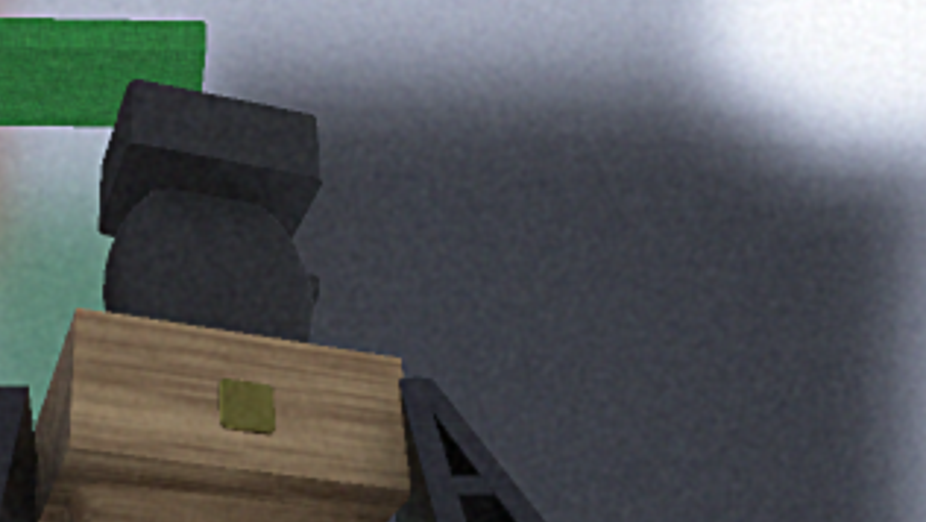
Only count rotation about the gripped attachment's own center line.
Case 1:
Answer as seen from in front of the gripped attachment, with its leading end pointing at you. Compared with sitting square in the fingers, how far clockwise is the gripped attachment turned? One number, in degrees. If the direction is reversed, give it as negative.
-17
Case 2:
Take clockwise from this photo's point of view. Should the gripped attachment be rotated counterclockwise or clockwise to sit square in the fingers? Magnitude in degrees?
17° counterclockwise
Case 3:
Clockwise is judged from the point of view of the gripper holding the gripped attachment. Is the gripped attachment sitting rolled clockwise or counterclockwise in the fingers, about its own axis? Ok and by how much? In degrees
17° clockwise
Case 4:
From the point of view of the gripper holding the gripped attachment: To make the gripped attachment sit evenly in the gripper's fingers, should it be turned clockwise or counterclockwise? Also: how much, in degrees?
17° counterclockwise
